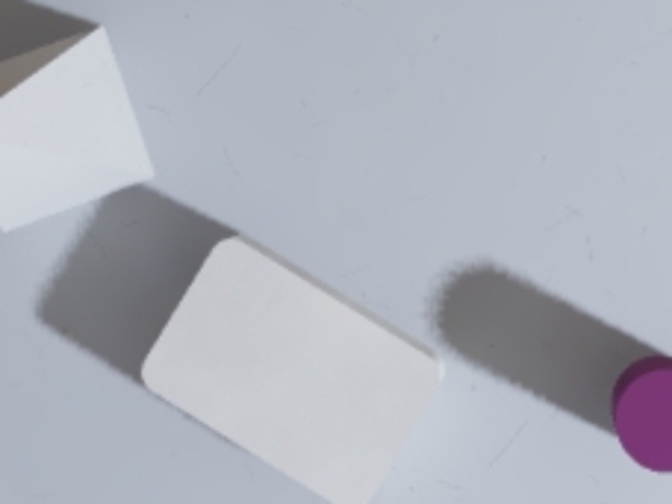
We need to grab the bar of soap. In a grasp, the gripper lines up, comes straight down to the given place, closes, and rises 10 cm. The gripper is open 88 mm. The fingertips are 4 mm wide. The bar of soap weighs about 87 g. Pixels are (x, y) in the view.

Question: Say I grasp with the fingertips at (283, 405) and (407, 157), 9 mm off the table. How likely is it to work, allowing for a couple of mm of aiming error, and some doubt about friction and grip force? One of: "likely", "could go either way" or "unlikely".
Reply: unlikely
